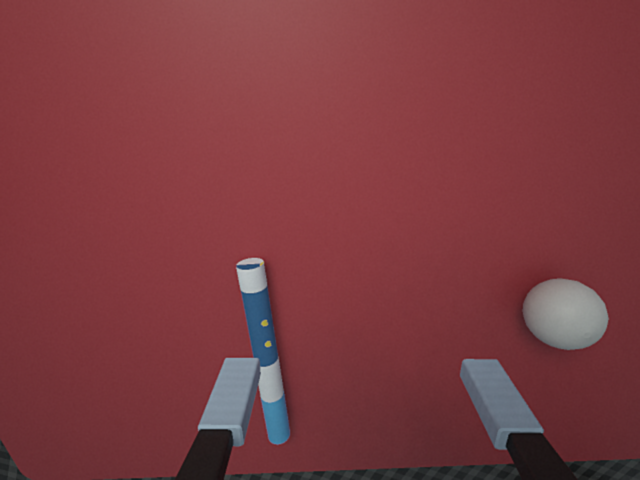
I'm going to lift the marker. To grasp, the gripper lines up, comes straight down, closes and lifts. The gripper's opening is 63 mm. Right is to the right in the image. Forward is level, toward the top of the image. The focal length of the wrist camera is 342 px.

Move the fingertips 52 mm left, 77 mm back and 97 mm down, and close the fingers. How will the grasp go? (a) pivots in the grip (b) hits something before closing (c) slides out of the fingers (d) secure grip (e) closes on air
d

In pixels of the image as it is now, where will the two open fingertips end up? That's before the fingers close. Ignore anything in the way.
(216, 351) and (310, 352)

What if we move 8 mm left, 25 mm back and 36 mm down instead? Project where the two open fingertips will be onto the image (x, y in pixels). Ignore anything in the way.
(261, 351) and (403, 352)

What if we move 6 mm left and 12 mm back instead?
(245, 394) and (437, 396)

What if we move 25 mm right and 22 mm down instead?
(337, 325) and (507, 326)

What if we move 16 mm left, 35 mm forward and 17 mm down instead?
(215, 242) and (409, 242)

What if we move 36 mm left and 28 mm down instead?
(182, 315) and (342, 315)

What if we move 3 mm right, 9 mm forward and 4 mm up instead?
(265, 354) and (480, 355)

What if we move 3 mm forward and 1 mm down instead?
(260, 356) and (460, 357)

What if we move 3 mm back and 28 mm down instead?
(273, 323) and (433, 323)
